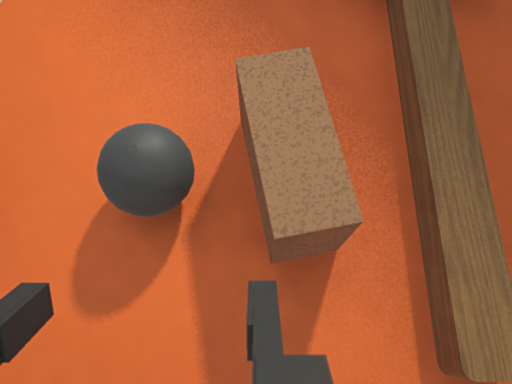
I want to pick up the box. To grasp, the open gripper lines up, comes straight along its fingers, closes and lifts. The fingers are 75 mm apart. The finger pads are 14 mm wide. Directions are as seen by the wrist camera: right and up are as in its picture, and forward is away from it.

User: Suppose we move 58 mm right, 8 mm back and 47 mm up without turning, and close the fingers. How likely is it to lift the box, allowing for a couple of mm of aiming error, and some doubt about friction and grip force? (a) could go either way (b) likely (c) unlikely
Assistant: c

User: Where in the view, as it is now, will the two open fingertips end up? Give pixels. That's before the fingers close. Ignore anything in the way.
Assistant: (199, 174) and (408, 172)

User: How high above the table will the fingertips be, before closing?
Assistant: 66 mm
